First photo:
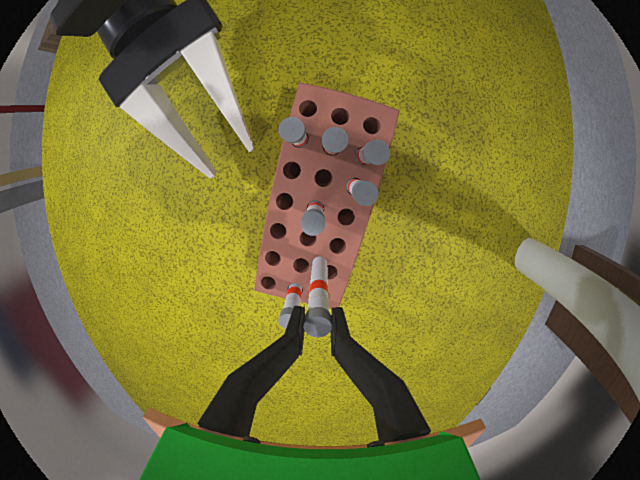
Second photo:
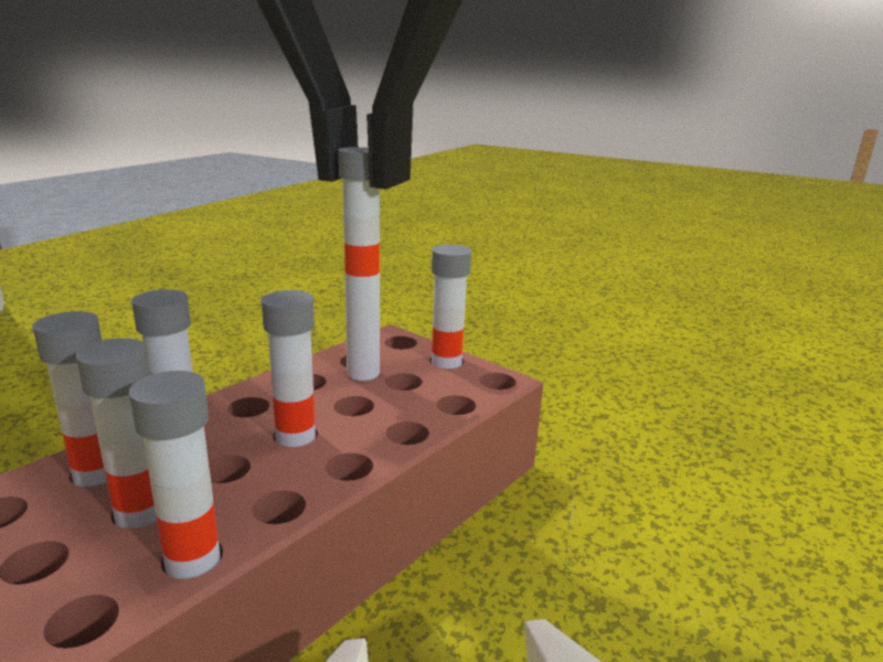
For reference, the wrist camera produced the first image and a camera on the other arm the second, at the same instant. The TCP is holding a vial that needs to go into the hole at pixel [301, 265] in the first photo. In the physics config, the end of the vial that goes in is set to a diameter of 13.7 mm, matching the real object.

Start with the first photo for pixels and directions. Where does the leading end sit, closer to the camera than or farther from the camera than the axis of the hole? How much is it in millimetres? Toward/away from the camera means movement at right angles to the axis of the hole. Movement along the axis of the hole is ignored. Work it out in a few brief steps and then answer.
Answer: The first photo: leading end at [319, 262], hole at [301, 265]
The second photo: leading end at [363, 374], hole at [403, 381]
Let g be the gap along the axis, d the offset away from the first photo's camera, and s the offset to the right in the first photo
s ≈ 17.3 mm
In the first photo it looks -6.3 mm out along the axis: 0.43 g + 0.9 d - 0.08 s = -6.3
In the second photo it looks 2.7 mm out along the axis: 0.89 g + 0.38 d + 0.27 s = 2.7
Solving: g = 0.1 mm, d = -5.5 mm
Final answer: 5.5 mm closer
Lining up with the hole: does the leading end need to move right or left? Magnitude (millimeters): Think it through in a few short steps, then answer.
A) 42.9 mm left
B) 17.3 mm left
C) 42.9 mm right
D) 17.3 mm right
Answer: Leading end at [319, 262], hole at [301, 265]
Gap along the axis ≈ 0.1 mm
Pushed straight in, it lands at [319, 262]
Its miss has a component of 18.2 px right
Scale that way ≈ 1.05 px/mm
Offset = 18.2 / 1.05 = 17.3 mm
Final answer: B
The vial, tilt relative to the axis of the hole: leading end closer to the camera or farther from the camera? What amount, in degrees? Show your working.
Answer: Leading end at [319, 262]
50 mm back along its center line: [318, 290]
If it were straight, that would be at [318, 290]
The difference has a component of 0.0 px farther from the camera
At about 1.14 px/mm, that's 0.0 / 1.14 = 0.0 mm
Its back end leans asin(0.0 / 50) = 0° that way
Final answer: 0 degrees
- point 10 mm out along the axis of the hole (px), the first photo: [300, 270]
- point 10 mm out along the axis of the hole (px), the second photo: [404, 360]
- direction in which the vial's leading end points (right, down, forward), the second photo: [-0.04, 0.92, 0.39]
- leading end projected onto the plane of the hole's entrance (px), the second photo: [363, 374]
